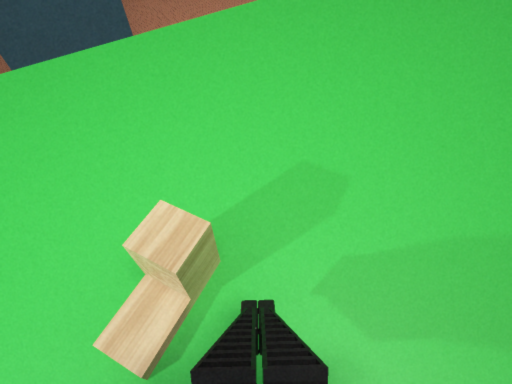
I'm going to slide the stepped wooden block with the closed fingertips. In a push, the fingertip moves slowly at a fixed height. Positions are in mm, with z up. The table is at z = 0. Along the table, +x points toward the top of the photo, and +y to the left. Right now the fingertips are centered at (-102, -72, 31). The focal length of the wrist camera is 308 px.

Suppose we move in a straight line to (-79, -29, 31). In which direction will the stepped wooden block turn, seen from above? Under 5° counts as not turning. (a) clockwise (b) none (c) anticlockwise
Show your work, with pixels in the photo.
The push goes from (258, 312) to (188, 274).
In the photo, it goes mostly left.
The center of mass is at (170, 269). Projected to the push's height, it's at (167, 264).
The push's line passes through the center of mass.
Pushing left, through the center of mass, slides it with almost no turn.
Answer: b

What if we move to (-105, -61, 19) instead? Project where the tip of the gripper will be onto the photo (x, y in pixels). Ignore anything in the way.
(239, 323)

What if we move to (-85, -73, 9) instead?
(259, 294)

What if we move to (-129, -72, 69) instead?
(257, 353)

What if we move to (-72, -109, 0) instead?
(309, 280)
